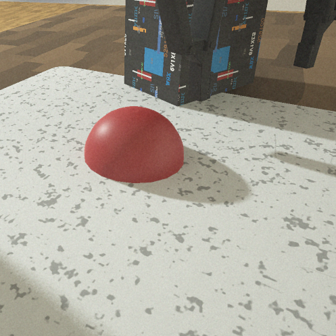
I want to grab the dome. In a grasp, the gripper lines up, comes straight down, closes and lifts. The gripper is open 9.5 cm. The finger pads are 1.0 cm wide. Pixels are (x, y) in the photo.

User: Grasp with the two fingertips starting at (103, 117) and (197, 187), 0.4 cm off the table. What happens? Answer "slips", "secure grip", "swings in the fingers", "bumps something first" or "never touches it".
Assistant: secure grip
